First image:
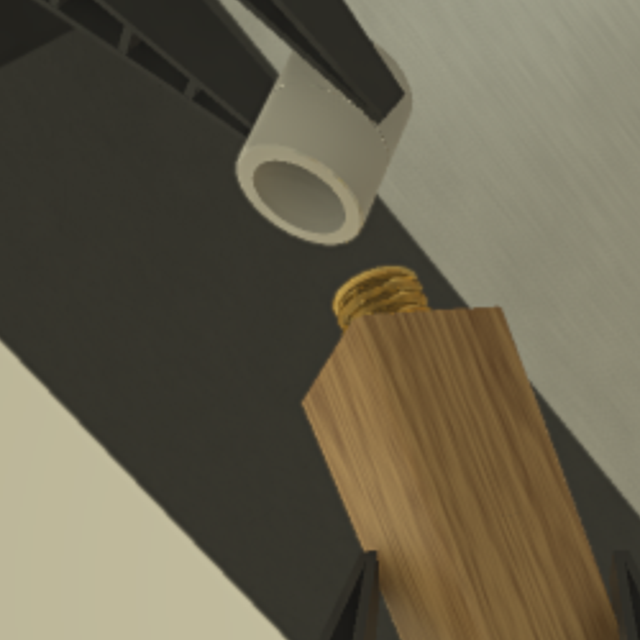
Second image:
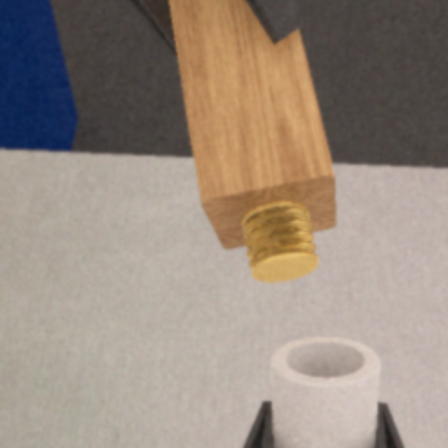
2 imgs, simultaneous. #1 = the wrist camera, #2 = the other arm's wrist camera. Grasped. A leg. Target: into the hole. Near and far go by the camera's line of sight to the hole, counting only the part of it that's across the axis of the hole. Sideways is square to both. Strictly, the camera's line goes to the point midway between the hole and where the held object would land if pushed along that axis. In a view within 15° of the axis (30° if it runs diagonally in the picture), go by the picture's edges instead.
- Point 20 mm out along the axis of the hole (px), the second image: (326, 268)
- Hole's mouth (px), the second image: (325, 358)
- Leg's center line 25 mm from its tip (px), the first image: (425, 419)
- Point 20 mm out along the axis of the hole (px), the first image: (257, 288)
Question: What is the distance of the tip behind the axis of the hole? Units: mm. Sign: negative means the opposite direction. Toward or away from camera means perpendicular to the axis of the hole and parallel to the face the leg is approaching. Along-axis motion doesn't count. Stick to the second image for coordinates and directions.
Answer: 16.9
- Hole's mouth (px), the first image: (299, 198)
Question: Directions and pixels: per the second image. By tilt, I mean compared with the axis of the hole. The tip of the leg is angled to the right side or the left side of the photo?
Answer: It is angled to the right side.
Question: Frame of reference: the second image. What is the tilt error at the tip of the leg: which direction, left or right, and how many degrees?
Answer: Right, 11°
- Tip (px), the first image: (374, 291)
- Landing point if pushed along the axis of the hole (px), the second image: (286, 327)
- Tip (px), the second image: (285, 270)
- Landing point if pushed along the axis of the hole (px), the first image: (400, 229)
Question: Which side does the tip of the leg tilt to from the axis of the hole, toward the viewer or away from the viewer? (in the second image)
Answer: Toward
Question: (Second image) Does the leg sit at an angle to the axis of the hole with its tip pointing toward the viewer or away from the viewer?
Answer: Toward
